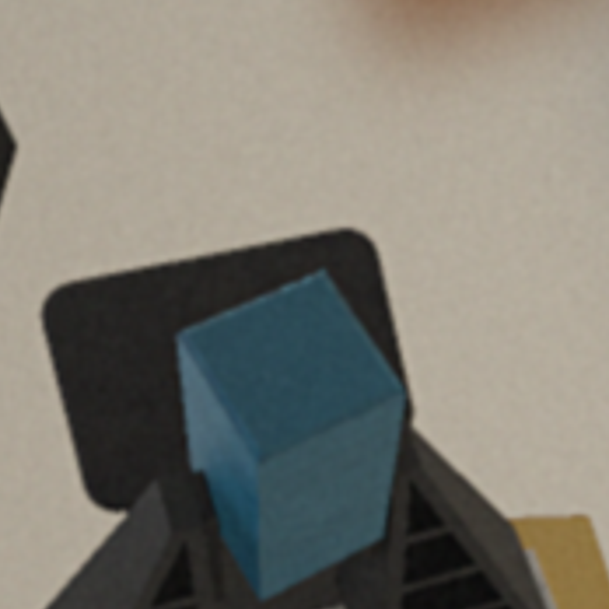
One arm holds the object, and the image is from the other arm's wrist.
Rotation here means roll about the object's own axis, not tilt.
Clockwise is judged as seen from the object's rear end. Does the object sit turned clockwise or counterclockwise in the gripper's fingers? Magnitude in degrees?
13 degrees clockwise
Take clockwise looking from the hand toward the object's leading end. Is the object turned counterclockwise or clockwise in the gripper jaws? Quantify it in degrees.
13 degrees clockwise
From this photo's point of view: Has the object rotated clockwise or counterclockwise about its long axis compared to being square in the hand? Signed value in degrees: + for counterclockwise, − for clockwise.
13
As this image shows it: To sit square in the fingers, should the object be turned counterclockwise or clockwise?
clockwise
